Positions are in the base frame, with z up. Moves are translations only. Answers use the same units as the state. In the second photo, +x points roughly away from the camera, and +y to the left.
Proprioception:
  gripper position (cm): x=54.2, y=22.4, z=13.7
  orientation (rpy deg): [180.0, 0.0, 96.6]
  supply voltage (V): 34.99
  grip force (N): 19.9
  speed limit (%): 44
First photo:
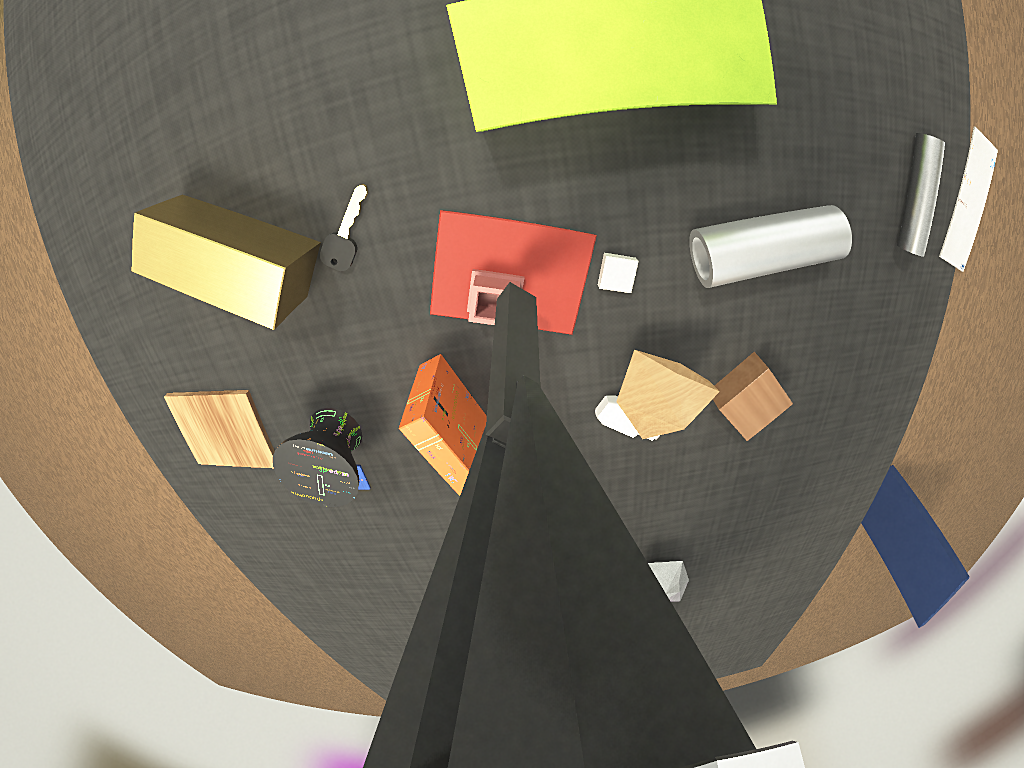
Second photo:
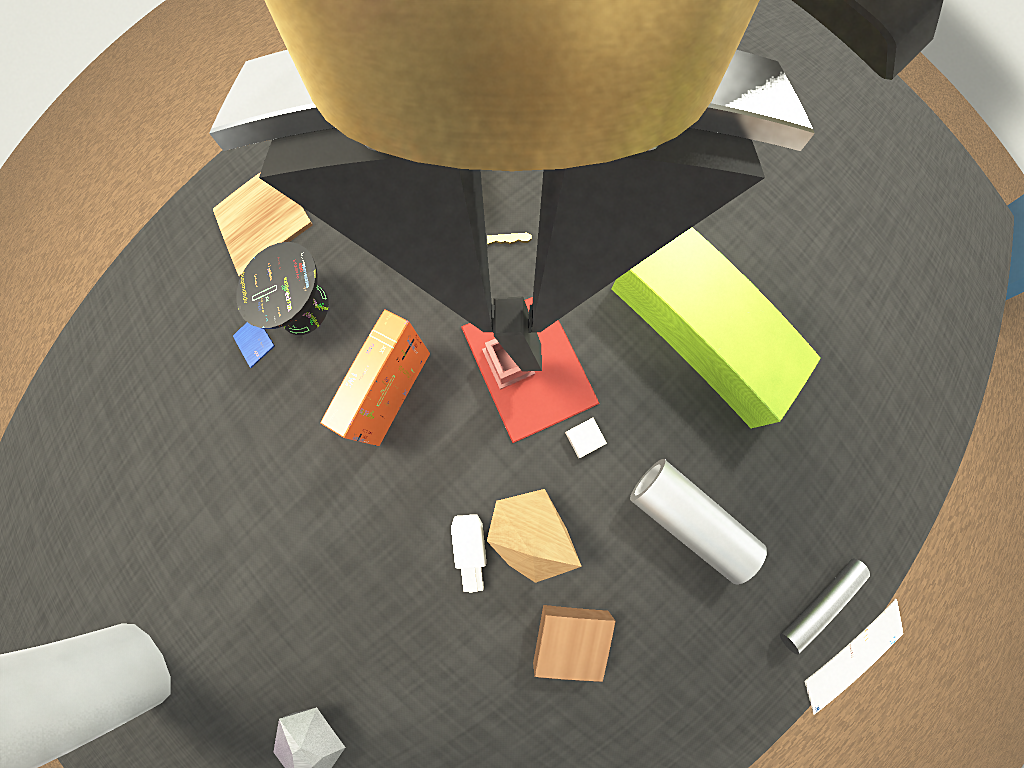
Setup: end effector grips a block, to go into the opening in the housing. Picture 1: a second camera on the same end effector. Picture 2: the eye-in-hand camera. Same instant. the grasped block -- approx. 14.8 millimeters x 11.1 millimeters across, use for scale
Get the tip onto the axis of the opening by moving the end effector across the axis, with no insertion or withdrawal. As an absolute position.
x=54.5, y=23.8, z=13.7
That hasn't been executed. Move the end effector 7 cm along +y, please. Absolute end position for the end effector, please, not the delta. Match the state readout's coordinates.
x=54.2, y=29.4, z=13.7
